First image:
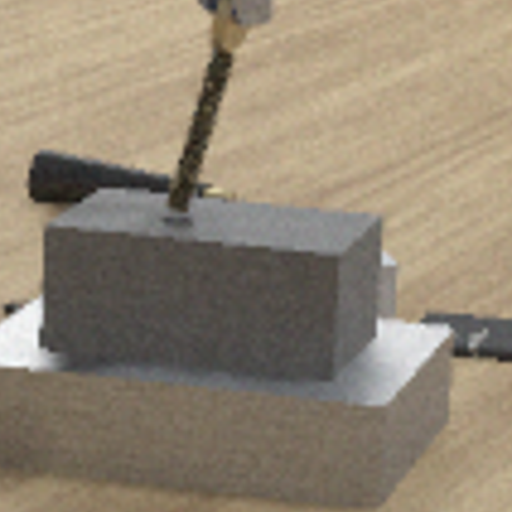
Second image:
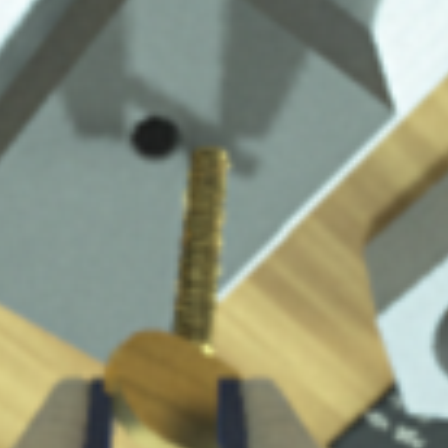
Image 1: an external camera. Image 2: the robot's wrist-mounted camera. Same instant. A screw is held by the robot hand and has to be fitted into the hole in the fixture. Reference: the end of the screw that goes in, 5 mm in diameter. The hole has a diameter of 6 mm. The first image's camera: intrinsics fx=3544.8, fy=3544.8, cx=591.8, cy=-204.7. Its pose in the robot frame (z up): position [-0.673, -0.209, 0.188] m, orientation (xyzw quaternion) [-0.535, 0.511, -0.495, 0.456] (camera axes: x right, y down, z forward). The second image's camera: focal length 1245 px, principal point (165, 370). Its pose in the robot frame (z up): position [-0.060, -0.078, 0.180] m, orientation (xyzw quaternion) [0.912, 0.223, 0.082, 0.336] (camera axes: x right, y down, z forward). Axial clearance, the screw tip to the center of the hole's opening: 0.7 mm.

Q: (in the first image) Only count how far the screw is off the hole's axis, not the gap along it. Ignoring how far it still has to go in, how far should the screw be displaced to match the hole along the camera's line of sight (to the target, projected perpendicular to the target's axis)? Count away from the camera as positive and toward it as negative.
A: -7.2 mm

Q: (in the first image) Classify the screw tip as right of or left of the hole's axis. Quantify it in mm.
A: left, 0.3 mm

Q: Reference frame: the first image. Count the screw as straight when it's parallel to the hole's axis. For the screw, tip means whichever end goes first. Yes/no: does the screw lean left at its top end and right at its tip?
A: no

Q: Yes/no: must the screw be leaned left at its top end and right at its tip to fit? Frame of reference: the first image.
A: yes
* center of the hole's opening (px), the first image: (177, 220)
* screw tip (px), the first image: (176, 208)
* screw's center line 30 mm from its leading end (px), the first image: (222, 56)
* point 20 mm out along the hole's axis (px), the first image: (183, 114)
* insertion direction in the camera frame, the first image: [-0.06, 0.99, 0.09]
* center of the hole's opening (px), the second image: (154, 139)
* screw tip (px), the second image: (208, 158)
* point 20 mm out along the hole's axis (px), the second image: (153, 227)
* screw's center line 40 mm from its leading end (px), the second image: (185, 414)
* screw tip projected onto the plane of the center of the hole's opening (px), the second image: (208, 156)
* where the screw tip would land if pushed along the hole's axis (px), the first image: (176, 212)

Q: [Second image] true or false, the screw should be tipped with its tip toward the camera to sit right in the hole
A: false

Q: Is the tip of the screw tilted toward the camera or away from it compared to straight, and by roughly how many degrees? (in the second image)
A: Toward the camera, 12.5°
